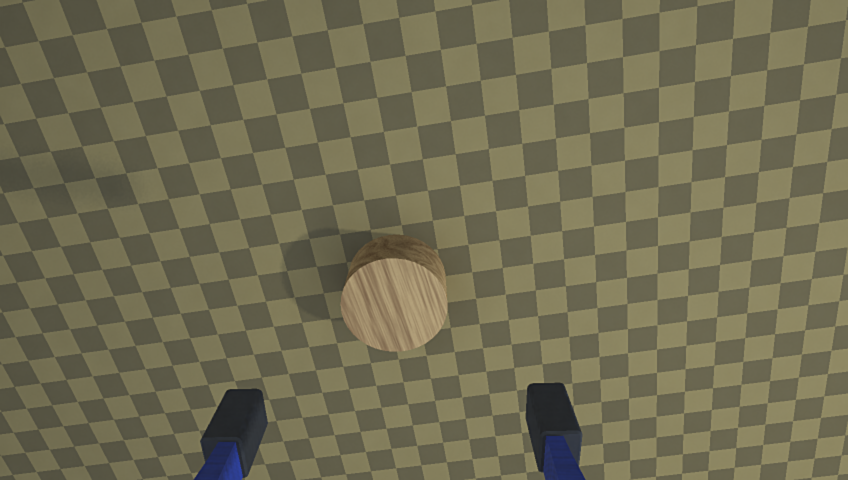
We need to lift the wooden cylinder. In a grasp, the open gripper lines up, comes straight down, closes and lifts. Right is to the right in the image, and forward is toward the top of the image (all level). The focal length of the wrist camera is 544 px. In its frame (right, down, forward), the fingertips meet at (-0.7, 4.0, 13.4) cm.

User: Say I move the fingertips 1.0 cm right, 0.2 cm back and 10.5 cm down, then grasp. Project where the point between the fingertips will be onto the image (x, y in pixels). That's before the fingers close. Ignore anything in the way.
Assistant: (432, 242)

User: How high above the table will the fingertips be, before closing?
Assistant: 1.0 cm

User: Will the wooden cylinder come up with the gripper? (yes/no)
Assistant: no

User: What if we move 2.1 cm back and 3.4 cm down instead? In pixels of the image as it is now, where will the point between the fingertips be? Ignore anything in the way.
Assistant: (402, 386)

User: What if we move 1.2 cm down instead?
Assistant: (397, 374)

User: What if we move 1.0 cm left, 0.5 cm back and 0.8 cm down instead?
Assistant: (359, 398)

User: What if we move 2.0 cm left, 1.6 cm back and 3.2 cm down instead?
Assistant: (337, 376)

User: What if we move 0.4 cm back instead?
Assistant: (395, 416)

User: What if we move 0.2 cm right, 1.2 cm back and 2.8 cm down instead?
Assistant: (407, 373)

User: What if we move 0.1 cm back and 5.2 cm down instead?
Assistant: (403, 302)
